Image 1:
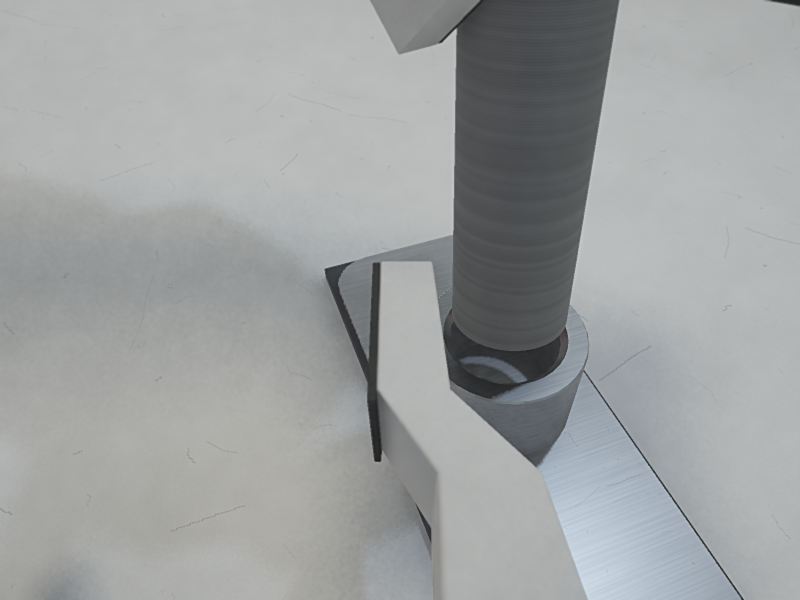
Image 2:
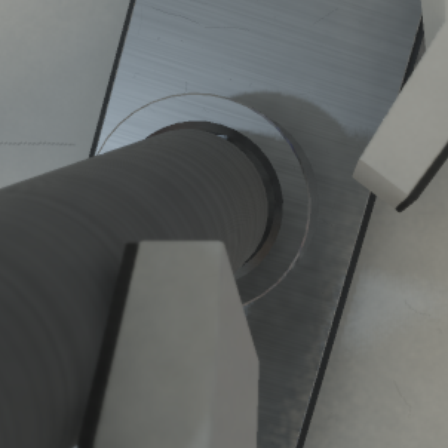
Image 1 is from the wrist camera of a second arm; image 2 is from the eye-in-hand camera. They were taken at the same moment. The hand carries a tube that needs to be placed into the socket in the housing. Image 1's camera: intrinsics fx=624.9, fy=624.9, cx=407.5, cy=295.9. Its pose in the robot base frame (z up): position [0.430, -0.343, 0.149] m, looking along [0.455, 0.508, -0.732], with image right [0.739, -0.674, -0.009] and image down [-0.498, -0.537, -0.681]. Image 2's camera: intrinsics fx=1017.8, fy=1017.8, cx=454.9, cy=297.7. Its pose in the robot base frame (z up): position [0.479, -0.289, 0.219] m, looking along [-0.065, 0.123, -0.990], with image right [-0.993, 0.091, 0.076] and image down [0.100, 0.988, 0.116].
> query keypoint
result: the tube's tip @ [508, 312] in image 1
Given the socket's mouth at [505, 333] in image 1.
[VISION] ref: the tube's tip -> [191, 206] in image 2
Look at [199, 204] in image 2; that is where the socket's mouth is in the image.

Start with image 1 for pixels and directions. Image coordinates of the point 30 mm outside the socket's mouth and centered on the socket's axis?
[520, 240]

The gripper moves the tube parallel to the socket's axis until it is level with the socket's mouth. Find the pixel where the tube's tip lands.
[505, 333]

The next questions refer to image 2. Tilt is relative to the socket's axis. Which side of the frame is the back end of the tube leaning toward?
Left

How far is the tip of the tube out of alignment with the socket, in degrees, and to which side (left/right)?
4 degrees, right

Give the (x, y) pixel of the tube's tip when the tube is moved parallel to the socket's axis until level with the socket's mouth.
[199, 204]

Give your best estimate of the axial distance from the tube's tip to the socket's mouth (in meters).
0.0077

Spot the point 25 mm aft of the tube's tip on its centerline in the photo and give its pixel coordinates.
[149, 233]

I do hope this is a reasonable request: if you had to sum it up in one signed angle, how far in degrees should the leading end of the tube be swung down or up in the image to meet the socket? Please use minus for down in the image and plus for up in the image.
-8°

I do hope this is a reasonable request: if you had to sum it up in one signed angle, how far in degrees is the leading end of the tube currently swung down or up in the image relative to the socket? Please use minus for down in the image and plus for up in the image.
+8°

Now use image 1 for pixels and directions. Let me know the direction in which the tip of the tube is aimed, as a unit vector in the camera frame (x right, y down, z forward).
[0.03, 0.79, 0.62]

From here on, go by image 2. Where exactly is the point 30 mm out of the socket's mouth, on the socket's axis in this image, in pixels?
[164, 210]
